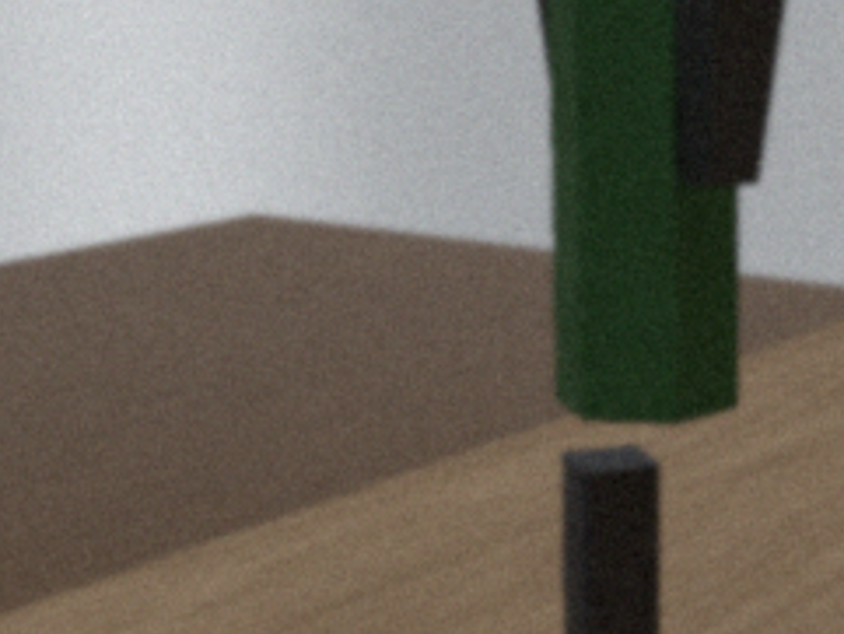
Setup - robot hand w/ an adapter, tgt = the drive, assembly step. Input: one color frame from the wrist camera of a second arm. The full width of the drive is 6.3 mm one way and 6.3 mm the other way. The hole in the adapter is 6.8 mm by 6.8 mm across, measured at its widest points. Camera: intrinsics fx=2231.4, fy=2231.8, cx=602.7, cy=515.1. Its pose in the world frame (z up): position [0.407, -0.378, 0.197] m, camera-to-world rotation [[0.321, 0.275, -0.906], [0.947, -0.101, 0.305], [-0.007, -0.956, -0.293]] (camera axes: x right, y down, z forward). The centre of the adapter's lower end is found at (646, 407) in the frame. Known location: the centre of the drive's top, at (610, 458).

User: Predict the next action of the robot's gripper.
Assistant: Swing the adapter's rear end 2 deg nearer to the camera, pivoting on its leading end. Roll it 2 deg anticlockwise, as seen from its rear end. Shift the adapter 3 mm to the left and 8 mm further from the camera. Then slide it straight on.
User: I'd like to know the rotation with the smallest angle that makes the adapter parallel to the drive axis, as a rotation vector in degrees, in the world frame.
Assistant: [0, 2, 0]
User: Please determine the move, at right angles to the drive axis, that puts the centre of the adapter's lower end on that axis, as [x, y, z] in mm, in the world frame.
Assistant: [-8.6, 0.1, 0.0]
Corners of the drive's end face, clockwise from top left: (559, 451), (635, 444), (662, 464), (584, 472)
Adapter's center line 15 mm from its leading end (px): (644, 203)
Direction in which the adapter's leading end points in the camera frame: [0.01, 0.97, 0.26]
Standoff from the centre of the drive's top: 6 mm
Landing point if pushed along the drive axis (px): (646, 487)
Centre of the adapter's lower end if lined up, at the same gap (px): (610, 381)
